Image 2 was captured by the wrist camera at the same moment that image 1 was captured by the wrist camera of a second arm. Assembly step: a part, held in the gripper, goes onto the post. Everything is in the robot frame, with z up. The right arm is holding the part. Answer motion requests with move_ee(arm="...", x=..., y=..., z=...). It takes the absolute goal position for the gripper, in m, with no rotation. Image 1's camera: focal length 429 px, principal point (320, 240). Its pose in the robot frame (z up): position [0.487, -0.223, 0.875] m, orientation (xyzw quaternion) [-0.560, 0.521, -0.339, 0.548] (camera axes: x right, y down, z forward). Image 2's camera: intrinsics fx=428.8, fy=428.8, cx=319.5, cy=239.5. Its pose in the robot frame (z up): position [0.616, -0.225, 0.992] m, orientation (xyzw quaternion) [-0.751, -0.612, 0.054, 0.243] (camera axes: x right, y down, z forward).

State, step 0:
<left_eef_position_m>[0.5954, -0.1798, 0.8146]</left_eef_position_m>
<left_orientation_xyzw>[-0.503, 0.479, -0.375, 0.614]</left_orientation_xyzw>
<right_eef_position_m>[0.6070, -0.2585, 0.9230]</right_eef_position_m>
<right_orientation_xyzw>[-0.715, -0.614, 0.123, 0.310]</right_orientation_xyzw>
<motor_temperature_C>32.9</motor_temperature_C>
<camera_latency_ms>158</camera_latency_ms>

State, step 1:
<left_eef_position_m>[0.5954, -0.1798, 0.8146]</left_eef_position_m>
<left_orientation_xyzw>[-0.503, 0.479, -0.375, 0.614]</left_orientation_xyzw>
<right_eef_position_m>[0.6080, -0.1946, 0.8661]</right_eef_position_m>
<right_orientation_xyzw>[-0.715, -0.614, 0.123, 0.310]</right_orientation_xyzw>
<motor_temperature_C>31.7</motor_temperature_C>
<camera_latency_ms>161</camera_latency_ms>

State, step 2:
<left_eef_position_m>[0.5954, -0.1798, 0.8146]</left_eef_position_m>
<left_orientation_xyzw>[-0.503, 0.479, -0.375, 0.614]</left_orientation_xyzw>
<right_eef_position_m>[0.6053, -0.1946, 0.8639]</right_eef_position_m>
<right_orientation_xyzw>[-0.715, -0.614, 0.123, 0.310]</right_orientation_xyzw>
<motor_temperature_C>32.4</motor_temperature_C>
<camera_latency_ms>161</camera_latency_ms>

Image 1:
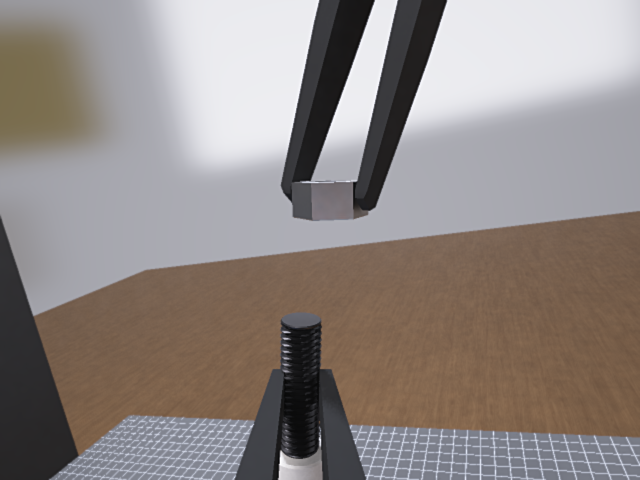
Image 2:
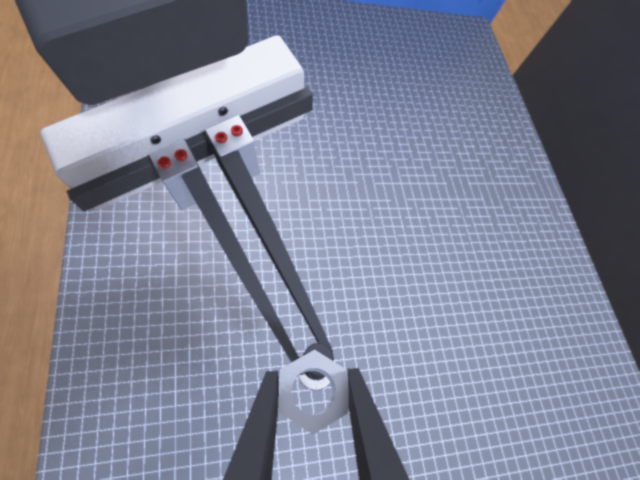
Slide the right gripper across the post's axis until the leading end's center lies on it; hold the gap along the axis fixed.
move_ee(arm="right", x=0.5939, y=-0.1894, z=0.8655)
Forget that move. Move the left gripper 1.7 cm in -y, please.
move_ee(arm="left", x=0.5954, y=-0.1968, z=0.8146)
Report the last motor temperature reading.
32.4 C
